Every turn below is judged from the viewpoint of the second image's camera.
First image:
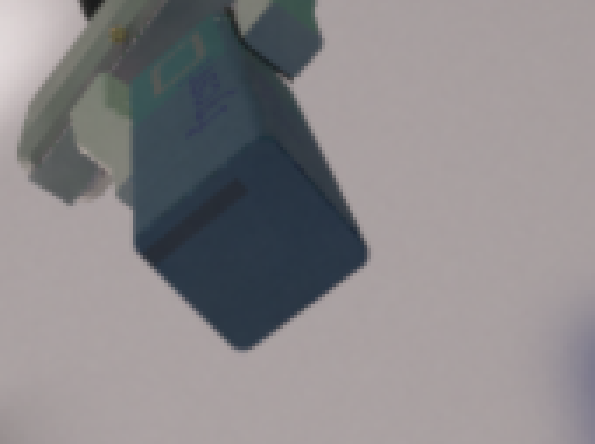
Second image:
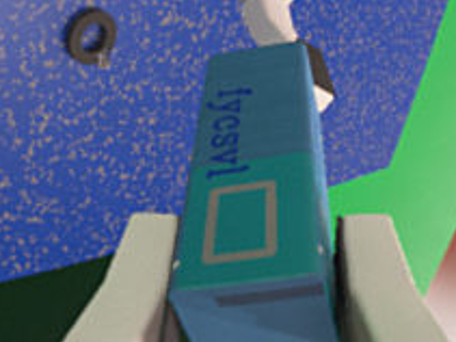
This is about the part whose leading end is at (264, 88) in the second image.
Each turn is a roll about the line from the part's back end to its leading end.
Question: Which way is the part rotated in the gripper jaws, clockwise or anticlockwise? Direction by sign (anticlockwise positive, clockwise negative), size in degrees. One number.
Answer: +11
